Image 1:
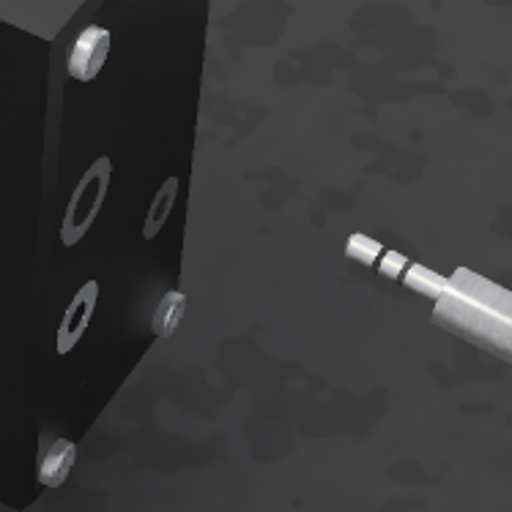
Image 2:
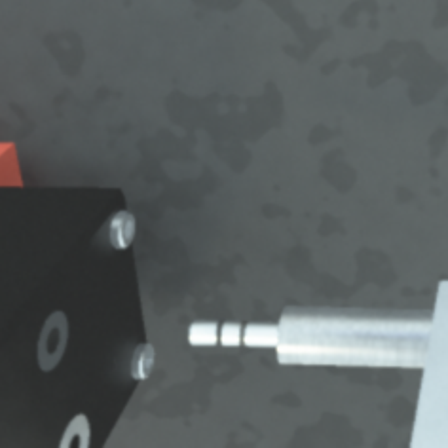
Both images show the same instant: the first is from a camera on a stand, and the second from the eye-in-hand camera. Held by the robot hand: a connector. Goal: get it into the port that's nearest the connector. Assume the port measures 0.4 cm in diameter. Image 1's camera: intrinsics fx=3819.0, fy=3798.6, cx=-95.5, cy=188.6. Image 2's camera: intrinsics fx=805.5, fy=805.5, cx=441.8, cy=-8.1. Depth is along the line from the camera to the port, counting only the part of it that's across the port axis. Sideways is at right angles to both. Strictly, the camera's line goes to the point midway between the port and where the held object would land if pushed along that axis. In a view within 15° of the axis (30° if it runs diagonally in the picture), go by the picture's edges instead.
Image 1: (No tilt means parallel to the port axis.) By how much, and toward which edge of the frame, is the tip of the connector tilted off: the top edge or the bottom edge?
3° toward the top edge
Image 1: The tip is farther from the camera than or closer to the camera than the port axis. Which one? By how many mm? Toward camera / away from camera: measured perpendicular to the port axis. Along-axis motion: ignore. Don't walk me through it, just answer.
farther, 0.8 mm
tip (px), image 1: (348, 243)
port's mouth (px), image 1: (160, 207)
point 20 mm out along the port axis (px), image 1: (301, 271)
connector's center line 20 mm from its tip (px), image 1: (490, 317)
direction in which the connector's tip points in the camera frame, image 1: [-0.83, -0.45, 0.33]
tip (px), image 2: (190, 331)
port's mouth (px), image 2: (52, 340)
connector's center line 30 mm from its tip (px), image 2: (389, 337)
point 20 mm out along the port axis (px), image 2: (177, 343)
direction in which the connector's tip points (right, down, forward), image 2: [-1.00, -0.02, 0.01]
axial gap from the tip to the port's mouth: 23.8 mm
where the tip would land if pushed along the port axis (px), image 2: (37, 327)
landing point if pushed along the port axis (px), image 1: (180, 168)
